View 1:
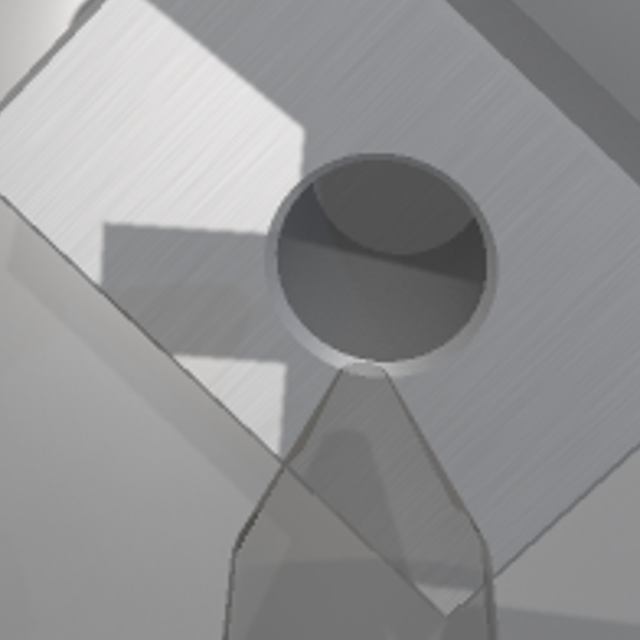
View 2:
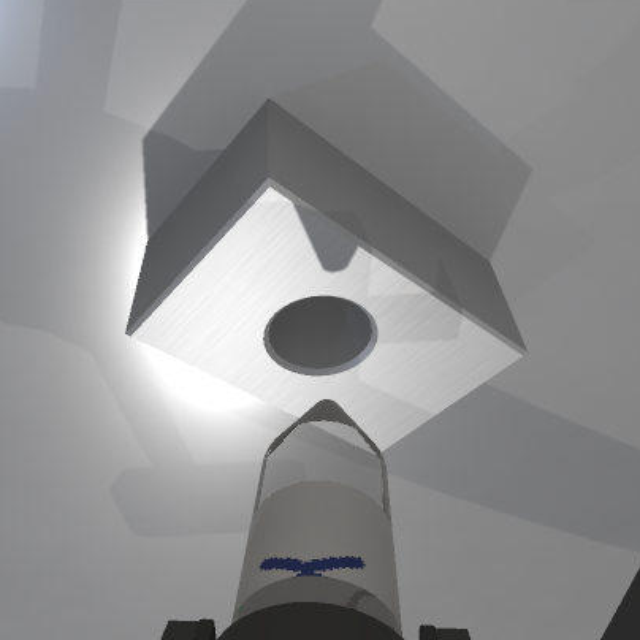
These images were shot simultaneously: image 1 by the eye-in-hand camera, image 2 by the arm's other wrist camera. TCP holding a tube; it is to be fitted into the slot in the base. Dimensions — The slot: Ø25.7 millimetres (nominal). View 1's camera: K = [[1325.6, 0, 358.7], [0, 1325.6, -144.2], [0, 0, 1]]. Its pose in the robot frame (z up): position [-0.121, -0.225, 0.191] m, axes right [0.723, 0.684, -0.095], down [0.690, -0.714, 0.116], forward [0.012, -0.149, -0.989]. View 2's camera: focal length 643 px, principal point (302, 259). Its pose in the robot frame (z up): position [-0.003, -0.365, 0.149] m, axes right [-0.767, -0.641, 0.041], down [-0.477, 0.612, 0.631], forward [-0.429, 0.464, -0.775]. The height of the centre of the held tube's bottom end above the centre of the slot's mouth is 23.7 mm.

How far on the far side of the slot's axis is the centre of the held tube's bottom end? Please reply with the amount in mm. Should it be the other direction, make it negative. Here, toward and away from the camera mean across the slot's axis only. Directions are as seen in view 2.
-2.1
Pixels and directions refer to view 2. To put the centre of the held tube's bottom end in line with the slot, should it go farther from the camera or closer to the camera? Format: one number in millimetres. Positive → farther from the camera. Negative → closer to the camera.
2.1
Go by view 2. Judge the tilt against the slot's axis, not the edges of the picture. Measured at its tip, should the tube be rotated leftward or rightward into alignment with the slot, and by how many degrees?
Leftward, 4°
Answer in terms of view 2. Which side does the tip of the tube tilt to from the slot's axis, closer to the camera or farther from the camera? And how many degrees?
20° farther
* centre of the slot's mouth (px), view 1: (380, 266)
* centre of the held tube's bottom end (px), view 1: (362, 382)
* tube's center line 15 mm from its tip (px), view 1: (361, 511)
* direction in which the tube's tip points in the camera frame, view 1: [0.01, -0.44, 0.90]
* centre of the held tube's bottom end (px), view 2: (327, 410)
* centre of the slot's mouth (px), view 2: (320, 338)
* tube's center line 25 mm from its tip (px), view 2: (323, 489)
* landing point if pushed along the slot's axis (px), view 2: (320, 332)
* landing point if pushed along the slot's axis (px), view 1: (380, 282)
